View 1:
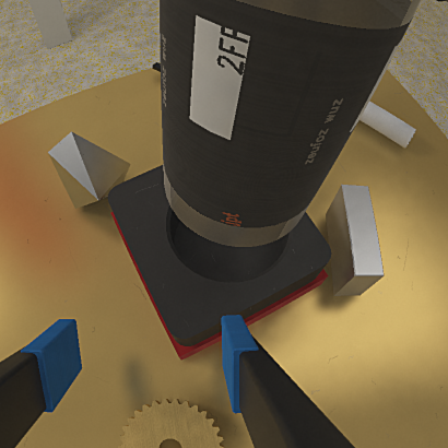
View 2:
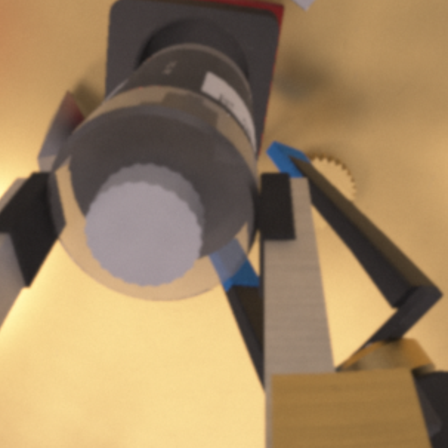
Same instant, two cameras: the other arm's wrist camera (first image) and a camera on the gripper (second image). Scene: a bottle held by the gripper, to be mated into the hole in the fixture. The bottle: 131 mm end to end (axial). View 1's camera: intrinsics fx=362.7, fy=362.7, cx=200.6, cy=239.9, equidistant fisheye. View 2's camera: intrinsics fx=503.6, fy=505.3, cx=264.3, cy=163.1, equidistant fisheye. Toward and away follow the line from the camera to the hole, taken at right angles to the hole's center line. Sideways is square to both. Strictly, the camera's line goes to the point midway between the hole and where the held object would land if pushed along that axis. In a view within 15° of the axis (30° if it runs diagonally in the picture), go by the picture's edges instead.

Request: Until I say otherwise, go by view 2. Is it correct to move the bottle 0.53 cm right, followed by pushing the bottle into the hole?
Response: No. That move goes the wrong way. Swing the bottle's rear end 5 degrees away from the camera, pivoting on its leading end. Move the bottle 0.53 cm left. Then push it straight in.
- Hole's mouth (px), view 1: (230, 221)
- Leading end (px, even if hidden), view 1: (237, 183)
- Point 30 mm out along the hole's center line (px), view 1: (232, 190)
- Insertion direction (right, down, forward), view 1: [0.03, 0.42, 0.91]
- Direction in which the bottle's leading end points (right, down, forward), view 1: [-0.06, 0.43, 0.90]
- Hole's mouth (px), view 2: (192, 75)
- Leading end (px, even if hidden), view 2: (189, 104)
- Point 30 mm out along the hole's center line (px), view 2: (184, 91)
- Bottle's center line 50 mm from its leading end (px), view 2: (178, 136)
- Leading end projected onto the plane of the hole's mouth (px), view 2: (200, 79)
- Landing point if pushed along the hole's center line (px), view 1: (232, 229)

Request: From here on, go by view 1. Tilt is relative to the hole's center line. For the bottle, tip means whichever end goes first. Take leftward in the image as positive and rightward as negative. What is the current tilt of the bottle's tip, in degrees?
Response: 5°

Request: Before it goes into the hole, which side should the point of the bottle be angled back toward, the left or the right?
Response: It should be angled back toward the right.
